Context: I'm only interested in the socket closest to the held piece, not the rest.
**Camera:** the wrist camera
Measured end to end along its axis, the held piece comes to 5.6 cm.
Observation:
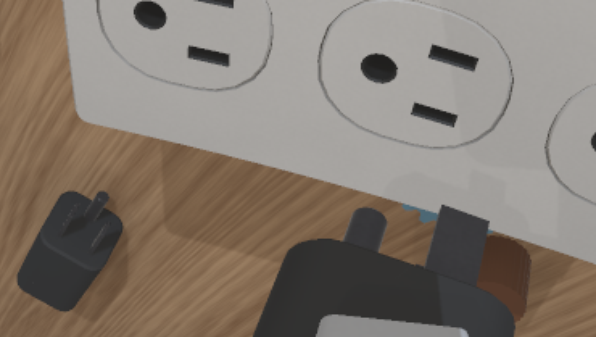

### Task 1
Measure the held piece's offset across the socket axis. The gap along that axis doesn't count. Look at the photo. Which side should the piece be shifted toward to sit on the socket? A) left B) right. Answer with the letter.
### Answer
A

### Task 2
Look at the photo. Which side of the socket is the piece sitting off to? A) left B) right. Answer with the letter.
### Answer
B

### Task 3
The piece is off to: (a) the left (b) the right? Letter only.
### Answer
b

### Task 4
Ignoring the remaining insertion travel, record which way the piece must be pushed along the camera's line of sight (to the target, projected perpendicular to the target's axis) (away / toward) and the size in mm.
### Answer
Away, 3.0 mm

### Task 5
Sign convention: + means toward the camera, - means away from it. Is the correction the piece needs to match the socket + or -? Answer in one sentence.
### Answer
The correction is -.

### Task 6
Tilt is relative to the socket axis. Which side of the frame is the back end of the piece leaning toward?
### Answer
Left

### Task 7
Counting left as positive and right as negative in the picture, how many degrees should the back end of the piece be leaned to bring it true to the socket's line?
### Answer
-2°

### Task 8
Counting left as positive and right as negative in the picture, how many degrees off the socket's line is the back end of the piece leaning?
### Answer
2°
